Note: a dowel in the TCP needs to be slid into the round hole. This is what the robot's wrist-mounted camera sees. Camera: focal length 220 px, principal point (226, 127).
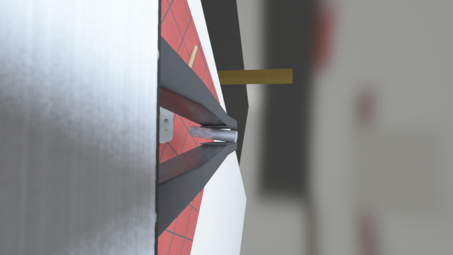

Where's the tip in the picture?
(191, 130)
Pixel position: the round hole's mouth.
(166, 124)
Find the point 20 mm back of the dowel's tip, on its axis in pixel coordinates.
(217, 134)
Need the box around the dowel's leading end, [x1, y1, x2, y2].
[189, 125, 193, 136]
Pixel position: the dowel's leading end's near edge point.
(189, 130)
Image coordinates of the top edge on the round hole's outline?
(166, 118)
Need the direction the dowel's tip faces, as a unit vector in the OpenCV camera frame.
[-0.96, -0.13, 0.24]
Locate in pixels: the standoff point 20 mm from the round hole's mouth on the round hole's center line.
(191, 125)
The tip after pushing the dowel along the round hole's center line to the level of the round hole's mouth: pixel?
(167, 129)
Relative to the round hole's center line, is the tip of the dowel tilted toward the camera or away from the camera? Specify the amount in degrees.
0 degrees
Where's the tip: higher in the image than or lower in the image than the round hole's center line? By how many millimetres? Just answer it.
lower, 4 mm
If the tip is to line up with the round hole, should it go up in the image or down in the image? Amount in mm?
up, 4 mm
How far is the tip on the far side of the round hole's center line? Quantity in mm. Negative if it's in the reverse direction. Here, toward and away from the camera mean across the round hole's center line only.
2
